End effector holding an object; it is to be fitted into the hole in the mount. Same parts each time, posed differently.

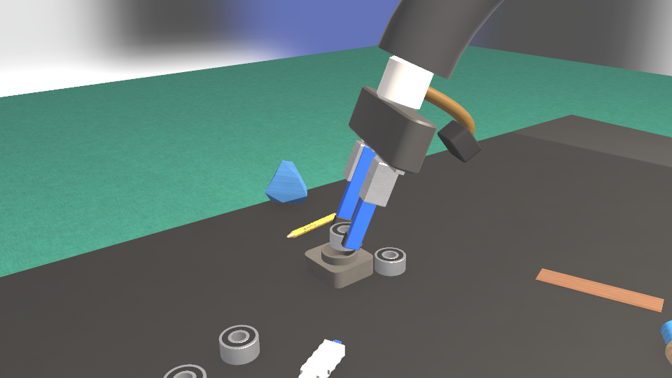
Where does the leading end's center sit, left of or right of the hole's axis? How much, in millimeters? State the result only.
right, 7.2 mm
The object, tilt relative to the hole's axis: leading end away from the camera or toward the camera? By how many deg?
away, 1°
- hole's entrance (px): [339, 249]
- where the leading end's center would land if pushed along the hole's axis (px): [346, 251]
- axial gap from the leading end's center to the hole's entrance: 10.2 mm

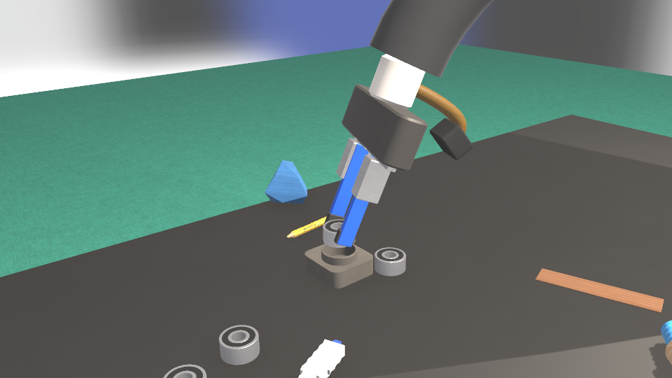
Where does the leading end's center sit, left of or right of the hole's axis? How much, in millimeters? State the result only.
0.0 mm
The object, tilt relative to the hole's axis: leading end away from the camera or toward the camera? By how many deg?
0°
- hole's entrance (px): [339, 249]
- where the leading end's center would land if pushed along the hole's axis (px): [339, 249]
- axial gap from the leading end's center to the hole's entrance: 10.9 mm

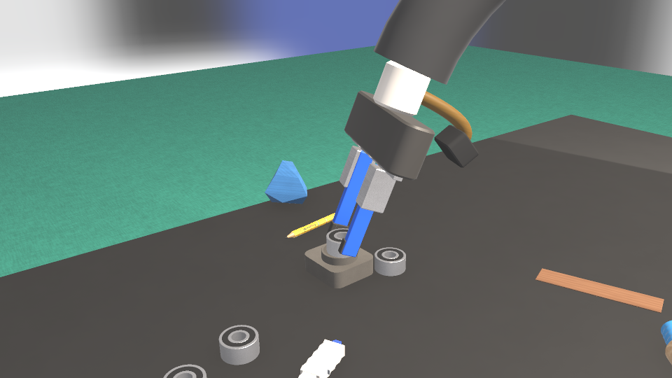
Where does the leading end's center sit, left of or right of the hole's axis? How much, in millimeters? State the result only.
right, 3.8 mm
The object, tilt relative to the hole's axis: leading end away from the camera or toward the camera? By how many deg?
0°
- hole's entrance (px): [339, 249]
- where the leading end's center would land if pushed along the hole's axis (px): [343, 255]
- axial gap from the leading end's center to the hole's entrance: 6.9 mm

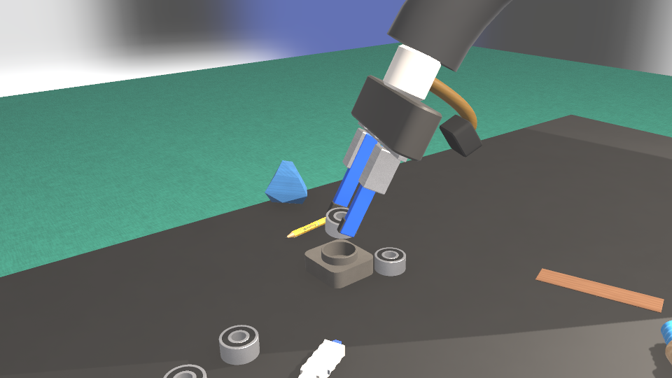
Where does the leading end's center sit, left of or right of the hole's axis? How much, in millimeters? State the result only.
right, 2.2 mm
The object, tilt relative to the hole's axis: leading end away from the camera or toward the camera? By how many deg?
away, 8°
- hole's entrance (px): [339, 249]
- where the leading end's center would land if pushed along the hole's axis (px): [341, 249]
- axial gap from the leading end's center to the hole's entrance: 24.4 mm

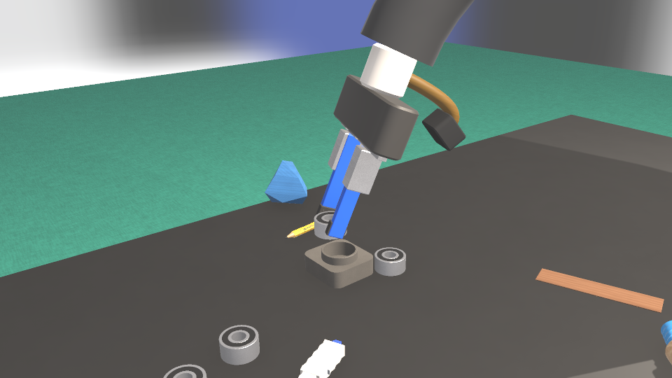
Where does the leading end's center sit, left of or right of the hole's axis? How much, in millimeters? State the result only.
left, 8.9 mm
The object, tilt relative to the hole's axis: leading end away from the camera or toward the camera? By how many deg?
0°
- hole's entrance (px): [339, 249]
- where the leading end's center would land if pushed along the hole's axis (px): [331, 250]
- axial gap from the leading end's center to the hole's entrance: 22.3 mm

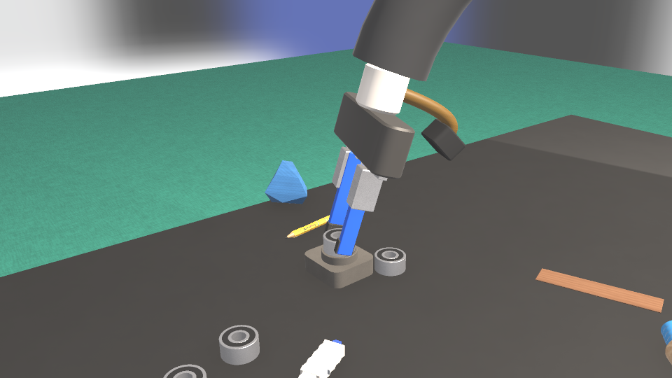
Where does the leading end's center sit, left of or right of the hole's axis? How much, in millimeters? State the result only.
0.0 mm
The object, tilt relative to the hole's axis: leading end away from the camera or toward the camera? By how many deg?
0°
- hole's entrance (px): [339, 249]
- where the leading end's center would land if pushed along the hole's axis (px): [339, 249]
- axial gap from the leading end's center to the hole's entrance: 0.2 mm

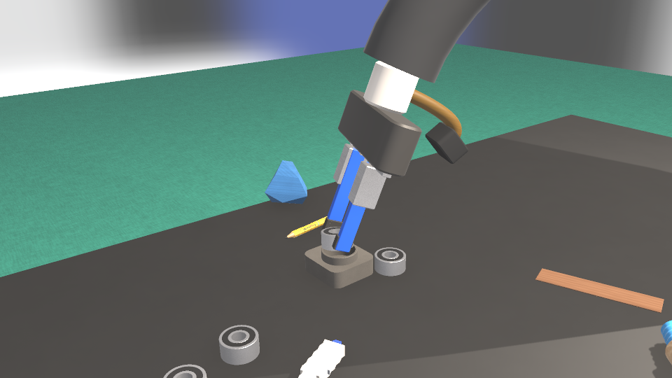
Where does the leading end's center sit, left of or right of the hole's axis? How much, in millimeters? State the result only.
left, 2.0 mm
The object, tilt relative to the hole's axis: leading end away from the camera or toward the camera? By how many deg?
toward, 10°
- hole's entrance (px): [339, 249]
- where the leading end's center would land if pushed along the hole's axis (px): [337, 248]
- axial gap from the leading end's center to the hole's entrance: 3.6 mm

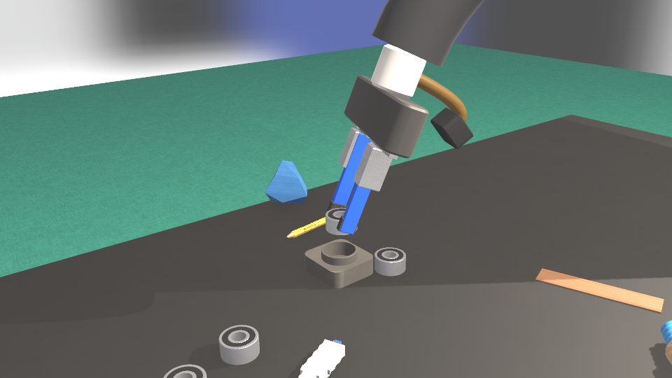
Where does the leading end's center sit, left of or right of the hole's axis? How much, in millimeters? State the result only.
right, 2.8 mm
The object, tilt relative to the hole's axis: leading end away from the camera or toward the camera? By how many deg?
0°
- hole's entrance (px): [339, 249]
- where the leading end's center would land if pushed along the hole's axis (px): [341, 243]
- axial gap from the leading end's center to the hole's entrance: 18.4 mm
